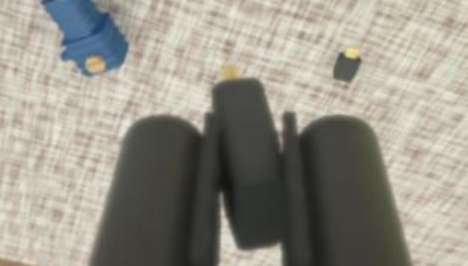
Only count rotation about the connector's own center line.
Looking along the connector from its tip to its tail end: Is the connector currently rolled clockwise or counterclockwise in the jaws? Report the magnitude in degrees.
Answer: 0 deg

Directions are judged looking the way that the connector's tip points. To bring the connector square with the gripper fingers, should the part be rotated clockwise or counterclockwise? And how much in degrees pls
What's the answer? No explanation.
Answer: 0 deg

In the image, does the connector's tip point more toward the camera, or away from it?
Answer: Away
